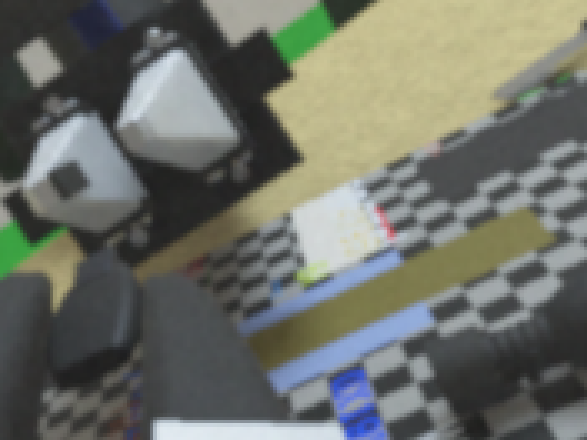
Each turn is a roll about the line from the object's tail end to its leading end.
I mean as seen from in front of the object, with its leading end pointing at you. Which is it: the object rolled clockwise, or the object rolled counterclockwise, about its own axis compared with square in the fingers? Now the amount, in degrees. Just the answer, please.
Clockwise, 30°

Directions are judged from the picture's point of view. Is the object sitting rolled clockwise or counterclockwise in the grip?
Counterclockwise

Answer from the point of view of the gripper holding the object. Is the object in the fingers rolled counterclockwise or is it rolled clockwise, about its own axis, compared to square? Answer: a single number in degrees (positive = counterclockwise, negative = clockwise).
30
